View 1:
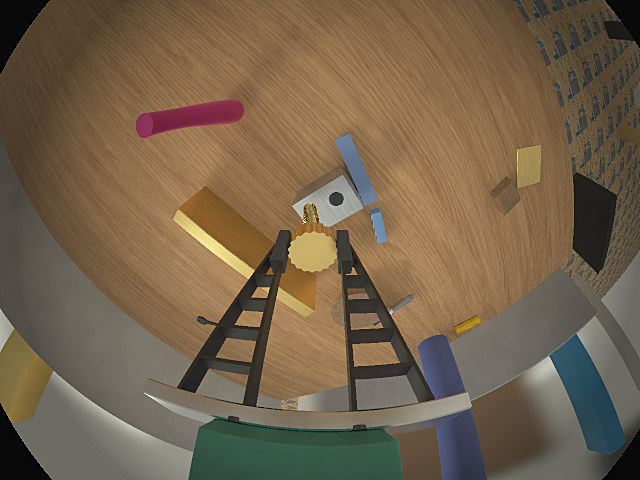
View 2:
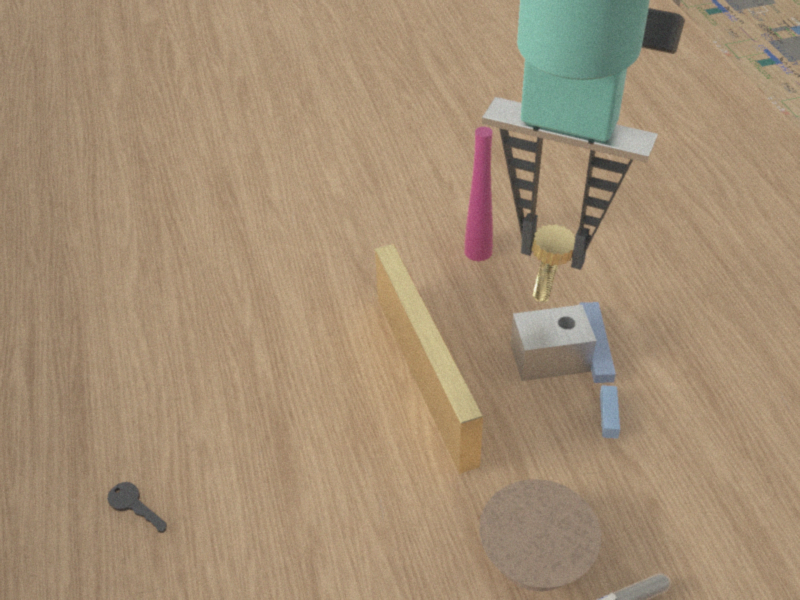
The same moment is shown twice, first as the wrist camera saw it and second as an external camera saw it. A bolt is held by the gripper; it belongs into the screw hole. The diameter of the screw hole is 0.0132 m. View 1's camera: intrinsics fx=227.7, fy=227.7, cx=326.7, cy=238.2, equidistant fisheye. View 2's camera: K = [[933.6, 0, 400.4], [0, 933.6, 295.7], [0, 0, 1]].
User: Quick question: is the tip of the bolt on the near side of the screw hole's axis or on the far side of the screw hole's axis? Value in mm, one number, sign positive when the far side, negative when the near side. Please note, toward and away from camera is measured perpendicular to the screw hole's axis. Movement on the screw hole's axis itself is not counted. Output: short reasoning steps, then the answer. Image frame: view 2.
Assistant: View 2: leading end at (541, 296), screw hole at (566, 323)
View 1: leading end at (310, 209), screw hole at (336, 199)
Let g be the gap along the axis, d the offset away from view 2's camera, and s the offset to the right in view 2
s ≈ -20.8 mm
In view 2 it looks 16.1 mm out along the axis: 0.68 g + 0.73 d + 0.02 s = 16.1
In view 1 it looks 6.2 mm out along the axis: 0.38 g - 0.92 d - 0.1 s = 6.2
Solving: g = 20.2 mm, d = 3.8 mm
Final answer: 3.8

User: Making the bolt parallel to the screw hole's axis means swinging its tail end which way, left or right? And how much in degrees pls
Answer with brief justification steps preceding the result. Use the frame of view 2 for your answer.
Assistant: Leading end at (541, 296)
50 mm back along its center line: (553, 247)
If it were straight, that would be at (547, 245)
The difference has a component of 6.4 px right
At about 1.48 px/mm, that's 6.4 / 1.48 = 4.3 mm
Its tail end leans asin(4.3 / 50) = 5° that way, so its leading end points left
Final answer: left, 5 deg

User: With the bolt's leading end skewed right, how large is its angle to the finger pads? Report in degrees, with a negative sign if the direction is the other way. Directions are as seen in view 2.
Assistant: -5

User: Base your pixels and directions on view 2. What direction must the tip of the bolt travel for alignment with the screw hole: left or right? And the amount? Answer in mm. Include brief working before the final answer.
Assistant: Leading end at (541, 296), screw hole at (566, 323)
Gap along the axis ≈ 20.1 mm
Pushed straight in, it lands at (538, 315)
Its miss has a component of 28.7 px left
Scale that way ≈ 1.38 px/mm
Offset = 28.7 / 1.38 = 20.8 mm
Final answer: right, 20.8 mm
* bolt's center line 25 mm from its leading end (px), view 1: (311, 224)
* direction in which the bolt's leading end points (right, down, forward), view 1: [-0.09, -0.54, 0.84]
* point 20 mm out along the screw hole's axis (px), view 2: (569, 304)
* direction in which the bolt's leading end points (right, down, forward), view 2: [-0.05, 0.66, 0.75]
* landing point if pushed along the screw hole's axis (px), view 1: (311, 199)

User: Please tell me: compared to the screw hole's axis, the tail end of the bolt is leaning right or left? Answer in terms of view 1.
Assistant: right

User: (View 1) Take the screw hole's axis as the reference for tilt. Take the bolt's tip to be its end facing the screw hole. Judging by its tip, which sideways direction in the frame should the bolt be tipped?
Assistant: Right
